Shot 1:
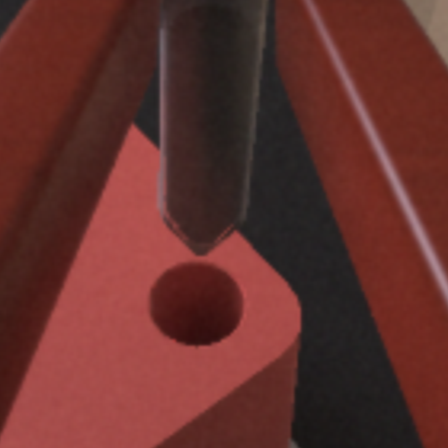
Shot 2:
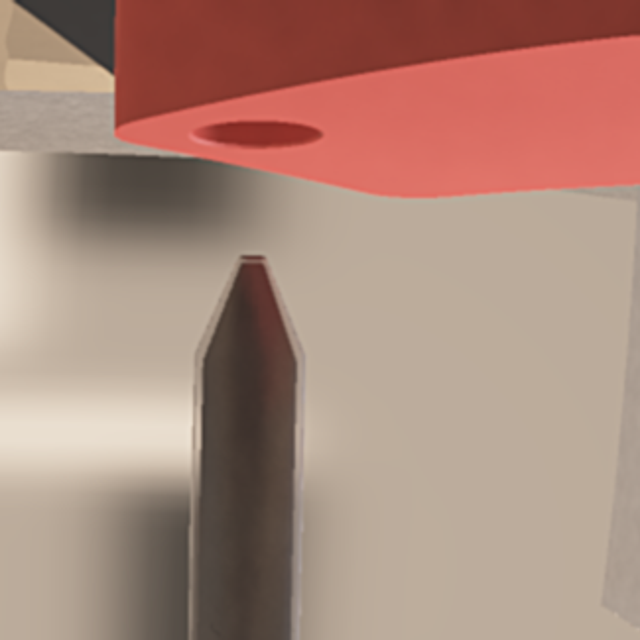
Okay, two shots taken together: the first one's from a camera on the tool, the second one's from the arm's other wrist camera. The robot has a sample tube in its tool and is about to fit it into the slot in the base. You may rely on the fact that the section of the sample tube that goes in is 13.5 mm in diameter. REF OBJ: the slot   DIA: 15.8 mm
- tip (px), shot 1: (200, 246)
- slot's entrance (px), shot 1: (197, 302)
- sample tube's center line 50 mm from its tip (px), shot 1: (212, 41)
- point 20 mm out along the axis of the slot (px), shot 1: (197, 227)
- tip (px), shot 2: (252, 257)
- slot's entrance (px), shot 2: (256, 135)
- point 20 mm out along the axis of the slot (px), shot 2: (256, 294)
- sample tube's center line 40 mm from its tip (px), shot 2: (245, 583)
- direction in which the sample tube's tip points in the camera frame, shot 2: [0.02, -1.00, -0.08]
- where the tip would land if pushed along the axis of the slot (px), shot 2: (252, 134)
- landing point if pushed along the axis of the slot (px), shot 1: (200, 304)
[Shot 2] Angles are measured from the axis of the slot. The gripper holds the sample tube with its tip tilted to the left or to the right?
The tip is tilted to the right.
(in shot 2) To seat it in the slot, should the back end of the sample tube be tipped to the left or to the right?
right
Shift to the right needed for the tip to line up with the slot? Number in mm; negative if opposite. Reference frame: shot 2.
0.5
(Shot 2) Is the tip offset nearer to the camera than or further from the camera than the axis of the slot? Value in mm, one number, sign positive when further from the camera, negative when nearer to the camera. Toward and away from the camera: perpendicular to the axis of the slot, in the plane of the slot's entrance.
-0.3
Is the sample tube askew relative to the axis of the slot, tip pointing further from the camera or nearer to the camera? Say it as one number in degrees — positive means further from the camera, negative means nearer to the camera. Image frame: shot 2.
5
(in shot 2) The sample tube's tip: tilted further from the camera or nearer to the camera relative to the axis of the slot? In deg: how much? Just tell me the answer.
further, 5 degrees
